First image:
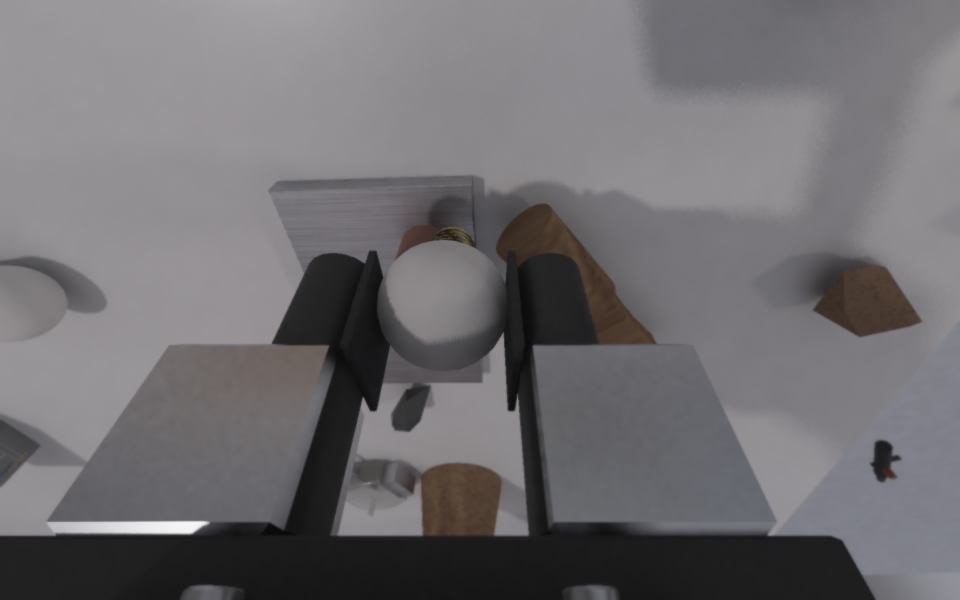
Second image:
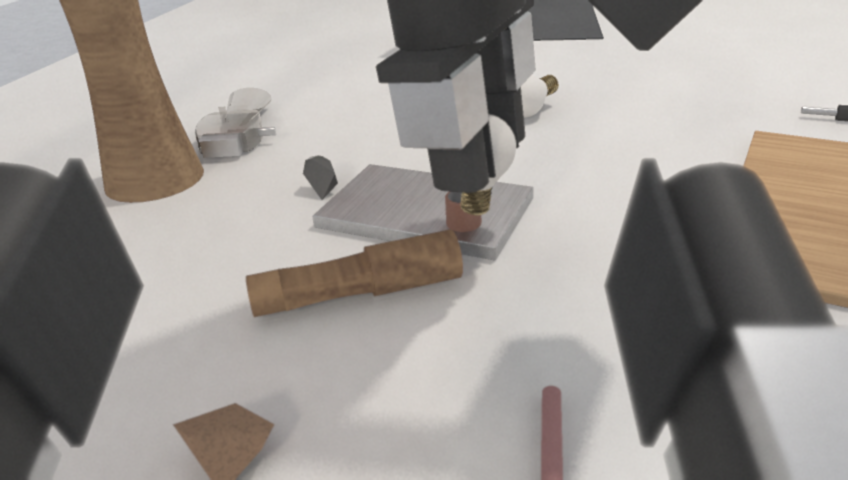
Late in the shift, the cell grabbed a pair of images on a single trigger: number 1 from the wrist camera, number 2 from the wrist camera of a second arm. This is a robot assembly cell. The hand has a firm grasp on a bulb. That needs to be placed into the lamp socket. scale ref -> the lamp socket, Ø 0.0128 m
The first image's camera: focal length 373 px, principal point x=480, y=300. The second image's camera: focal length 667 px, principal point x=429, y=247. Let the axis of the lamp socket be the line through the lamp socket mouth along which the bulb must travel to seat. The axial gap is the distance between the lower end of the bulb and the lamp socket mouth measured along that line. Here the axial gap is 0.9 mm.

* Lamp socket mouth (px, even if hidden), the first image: x=420, y=273
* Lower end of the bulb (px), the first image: x=452, y=247
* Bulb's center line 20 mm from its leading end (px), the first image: x=446, y=287
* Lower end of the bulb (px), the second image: x=474, y=207
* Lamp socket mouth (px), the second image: x=463, y=195
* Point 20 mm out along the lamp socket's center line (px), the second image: x=461, y=151
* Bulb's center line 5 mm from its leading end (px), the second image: x=476, y=197
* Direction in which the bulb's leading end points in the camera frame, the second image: [-0.06, 0.80, 0.60]
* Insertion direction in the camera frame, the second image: [0.06, 0.84, 0.54]
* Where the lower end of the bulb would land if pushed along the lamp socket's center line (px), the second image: x=474, y=209
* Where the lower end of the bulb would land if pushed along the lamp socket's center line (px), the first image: x=452, y=245

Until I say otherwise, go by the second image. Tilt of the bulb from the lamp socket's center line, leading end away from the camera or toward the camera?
Away

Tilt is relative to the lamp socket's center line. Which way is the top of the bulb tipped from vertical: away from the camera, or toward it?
toward

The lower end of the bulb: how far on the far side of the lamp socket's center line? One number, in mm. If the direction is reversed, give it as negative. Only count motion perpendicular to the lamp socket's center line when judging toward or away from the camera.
-12.2

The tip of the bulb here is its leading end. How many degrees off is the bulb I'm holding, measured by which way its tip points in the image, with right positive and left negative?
-6.9°

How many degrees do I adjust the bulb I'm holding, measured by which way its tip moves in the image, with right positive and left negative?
6.9°
